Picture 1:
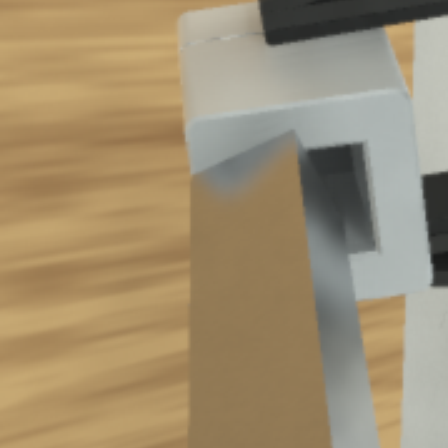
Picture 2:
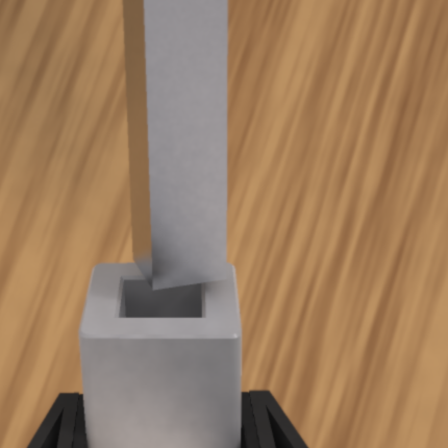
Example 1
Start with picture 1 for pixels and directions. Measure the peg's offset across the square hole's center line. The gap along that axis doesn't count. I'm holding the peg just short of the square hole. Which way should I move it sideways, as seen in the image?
Right.

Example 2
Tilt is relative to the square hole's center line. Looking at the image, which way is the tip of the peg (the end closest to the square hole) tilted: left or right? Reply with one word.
right

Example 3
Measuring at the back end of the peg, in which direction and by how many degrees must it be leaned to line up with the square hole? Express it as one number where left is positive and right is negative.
-1.9°

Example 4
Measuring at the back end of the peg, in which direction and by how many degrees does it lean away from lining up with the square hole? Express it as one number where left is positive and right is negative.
+1.9°

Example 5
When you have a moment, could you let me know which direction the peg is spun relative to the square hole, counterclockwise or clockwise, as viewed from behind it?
Counterclockwise

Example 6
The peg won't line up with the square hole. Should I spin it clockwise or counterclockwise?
Spin it 18.4° clockwise.

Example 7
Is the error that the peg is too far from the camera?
No

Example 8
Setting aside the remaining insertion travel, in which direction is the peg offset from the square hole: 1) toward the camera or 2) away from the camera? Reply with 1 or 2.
1
